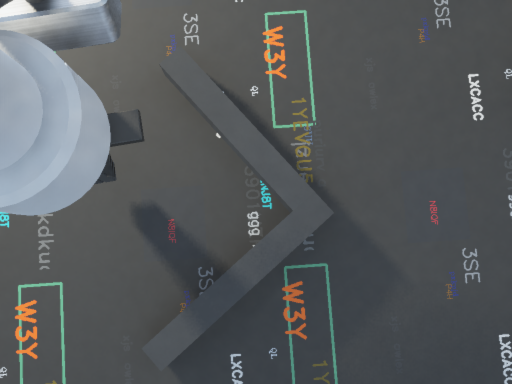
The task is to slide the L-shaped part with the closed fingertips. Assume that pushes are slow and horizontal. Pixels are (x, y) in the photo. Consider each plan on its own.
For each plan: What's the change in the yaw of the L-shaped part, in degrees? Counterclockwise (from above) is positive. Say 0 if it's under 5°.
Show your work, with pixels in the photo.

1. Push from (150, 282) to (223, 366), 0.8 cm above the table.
Center of mass: (238, 207)
Looking along the push, its line passes 7.6 cm right of the center of mass.
Pushing on the right turns it counterclockwise.
Answer: 26

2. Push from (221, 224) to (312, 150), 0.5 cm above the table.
Center of mass: (238, 207)
Looking along the push, its line passes 0.1 cm right of the center of mass.
That leaves almost no lever to turn it.
Answer: 0

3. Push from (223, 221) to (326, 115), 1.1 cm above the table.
Center of mass: (238, 207)
Looking along the push, its line passes 0.1 cm left of the center of mass.
That leaves almost no lever to turn it.
Answer: 0

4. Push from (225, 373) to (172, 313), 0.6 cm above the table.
Center of mass: (238, 207)
Looking along the push, its line passes 7.9 cm left of the center of mass.
Pushing on the left turns it clockwise.
Answer: -15

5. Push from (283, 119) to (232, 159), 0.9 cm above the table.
Center of mass: (238, 207)
Looking along the push, its line passes 2.8 cm right of the center of mass.
Pushing on the right turns it counterclockwise.
Answer: 14
